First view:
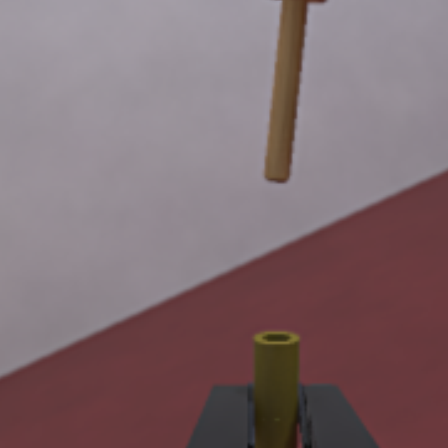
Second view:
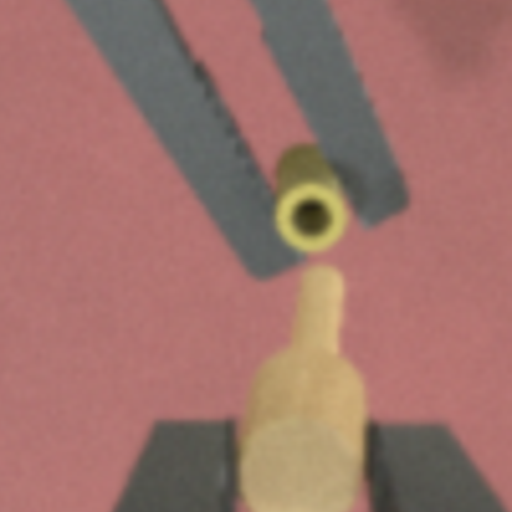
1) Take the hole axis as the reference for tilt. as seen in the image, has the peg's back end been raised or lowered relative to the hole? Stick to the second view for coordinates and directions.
it's been lowered.

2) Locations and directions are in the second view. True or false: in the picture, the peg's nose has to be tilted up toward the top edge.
False

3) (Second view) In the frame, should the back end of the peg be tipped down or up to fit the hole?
up

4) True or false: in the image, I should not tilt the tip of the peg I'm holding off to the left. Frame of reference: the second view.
False

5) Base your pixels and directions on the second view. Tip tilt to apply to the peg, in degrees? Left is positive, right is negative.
+5°

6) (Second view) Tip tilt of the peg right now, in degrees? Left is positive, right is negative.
-5°
